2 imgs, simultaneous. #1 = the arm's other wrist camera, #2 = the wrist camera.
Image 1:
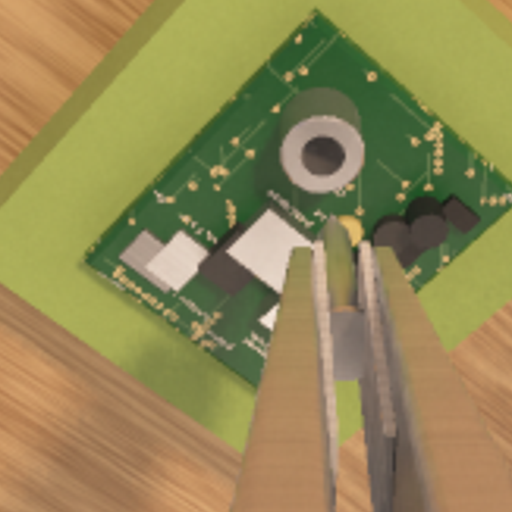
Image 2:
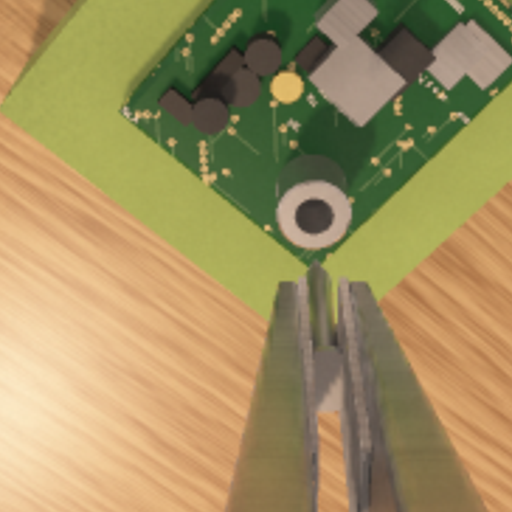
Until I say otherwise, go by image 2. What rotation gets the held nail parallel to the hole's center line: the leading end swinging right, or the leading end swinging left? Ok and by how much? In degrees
0 deg
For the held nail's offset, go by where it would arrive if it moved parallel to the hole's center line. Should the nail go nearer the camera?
No
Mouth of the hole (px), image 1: [322, 156]
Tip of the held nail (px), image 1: [332, 216]
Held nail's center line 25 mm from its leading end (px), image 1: [342, 324]
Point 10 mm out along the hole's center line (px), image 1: [325, 189]
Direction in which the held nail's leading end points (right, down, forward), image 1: [0.00, -0.49, 0.87]
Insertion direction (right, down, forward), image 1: [0.00, -0.50, 0.87]
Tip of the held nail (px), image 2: [314, 261]
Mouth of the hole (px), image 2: [314, 216]
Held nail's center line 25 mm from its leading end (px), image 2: [323, 361]
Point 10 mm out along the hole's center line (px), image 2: [317, 246]
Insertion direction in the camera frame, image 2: [0.00, -0.50, 0.87]
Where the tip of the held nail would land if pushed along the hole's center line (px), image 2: [310, 211]
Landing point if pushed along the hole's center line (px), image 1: [327, 162]
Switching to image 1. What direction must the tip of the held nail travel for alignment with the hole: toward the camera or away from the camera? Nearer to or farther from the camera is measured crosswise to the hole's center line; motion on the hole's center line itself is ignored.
Toward
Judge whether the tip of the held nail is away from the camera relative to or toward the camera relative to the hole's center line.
Away
